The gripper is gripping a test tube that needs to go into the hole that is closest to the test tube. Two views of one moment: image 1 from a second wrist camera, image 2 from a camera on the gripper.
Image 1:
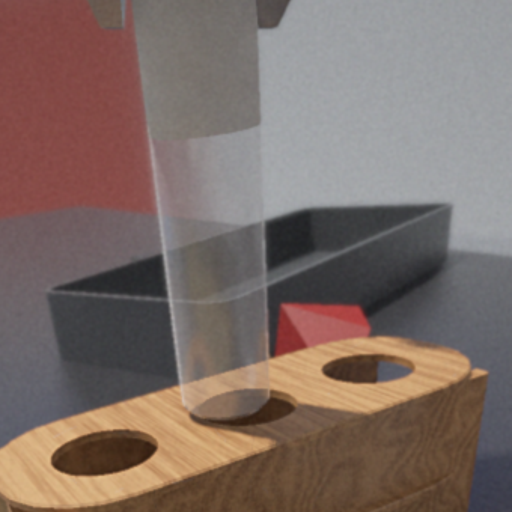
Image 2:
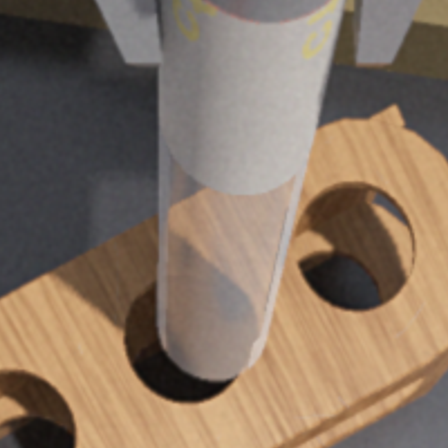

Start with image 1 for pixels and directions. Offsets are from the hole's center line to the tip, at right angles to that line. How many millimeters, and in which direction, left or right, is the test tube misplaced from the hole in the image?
4 mm, left

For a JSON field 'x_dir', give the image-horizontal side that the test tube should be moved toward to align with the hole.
right

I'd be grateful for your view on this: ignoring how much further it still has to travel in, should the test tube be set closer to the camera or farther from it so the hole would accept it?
farther

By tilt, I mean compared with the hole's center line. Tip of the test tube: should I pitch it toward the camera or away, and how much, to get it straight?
Toward, 6.1°

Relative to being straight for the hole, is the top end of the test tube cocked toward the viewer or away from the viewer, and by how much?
Toward the viewer, 6.1°

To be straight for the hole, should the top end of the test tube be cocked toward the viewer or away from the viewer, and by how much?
Away from the viewer, 6.1°
